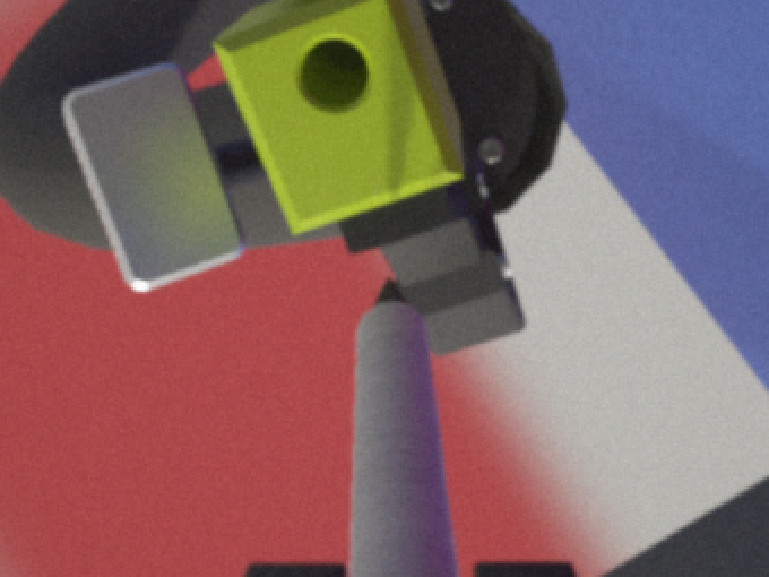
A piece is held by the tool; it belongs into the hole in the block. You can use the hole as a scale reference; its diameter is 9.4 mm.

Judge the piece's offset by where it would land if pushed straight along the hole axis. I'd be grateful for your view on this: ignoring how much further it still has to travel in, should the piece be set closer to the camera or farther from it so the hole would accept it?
closer
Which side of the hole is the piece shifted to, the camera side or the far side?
The far side, 25.8 mm.
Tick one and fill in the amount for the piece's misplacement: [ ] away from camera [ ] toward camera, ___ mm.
Away from camera, 25.8 mm
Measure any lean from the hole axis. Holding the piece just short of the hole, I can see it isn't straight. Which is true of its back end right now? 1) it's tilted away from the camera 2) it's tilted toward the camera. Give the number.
2
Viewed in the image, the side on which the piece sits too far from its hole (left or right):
Right
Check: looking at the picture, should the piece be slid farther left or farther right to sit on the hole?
Farther left
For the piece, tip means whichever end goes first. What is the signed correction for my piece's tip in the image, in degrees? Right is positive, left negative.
3°
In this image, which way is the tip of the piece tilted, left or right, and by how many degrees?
Left, 3 degrees
